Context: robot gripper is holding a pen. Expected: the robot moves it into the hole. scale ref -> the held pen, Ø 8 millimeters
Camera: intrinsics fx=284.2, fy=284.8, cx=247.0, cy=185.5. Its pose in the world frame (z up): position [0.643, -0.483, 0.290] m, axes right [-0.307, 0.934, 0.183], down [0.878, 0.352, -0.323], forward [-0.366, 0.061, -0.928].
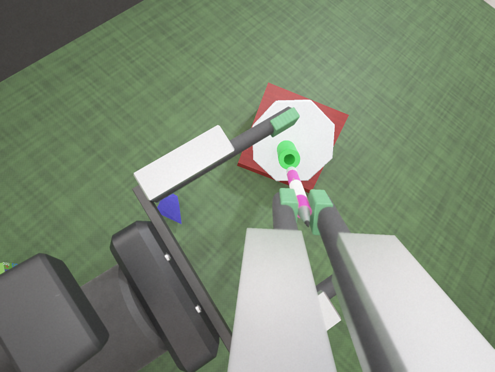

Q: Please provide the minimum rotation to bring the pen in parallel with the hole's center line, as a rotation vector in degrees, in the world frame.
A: [0, 0, 0]

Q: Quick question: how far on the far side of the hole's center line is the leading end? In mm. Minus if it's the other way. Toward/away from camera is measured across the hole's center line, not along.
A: 9.3

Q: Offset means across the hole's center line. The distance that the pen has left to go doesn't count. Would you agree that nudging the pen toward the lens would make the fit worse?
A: No

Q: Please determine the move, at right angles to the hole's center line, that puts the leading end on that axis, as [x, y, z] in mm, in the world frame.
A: [-6.0, -5.0, 5.2]

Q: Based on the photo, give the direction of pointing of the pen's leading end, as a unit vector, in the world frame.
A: [-0.65, 0.00, -0.76]

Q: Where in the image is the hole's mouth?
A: x=289, y=159

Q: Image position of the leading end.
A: x=291, y=171

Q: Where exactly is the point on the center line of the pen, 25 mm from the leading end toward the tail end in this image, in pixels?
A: x=294, y=181

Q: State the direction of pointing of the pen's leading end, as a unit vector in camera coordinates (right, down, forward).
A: [0.06, -0.33, 0.94]

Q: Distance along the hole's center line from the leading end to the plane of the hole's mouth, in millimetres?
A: Hard to tell when looking along the axis: roughly 0 to 14 mm. A side view would help.

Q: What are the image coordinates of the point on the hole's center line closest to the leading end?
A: x=289, y=159

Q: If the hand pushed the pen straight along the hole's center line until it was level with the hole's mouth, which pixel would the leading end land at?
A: x=291, y=171
